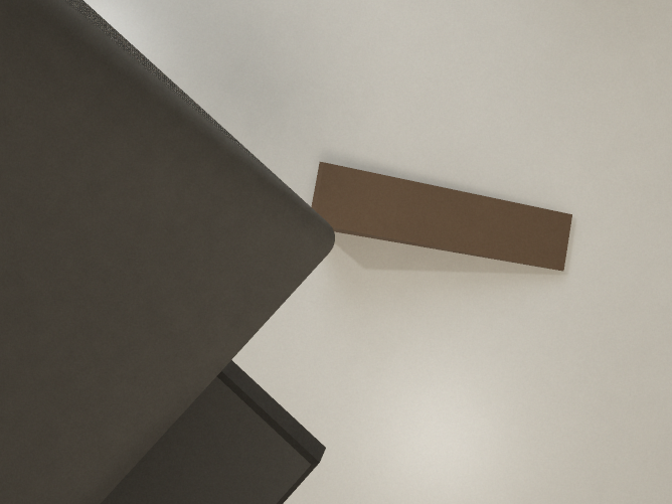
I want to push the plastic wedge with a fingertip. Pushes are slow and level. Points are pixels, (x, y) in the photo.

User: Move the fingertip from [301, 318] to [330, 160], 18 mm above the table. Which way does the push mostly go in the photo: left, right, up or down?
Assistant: up

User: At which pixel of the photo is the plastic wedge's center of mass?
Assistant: [411, 214]

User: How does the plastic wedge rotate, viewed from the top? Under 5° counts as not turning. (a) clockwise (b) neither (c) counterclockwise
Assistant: a
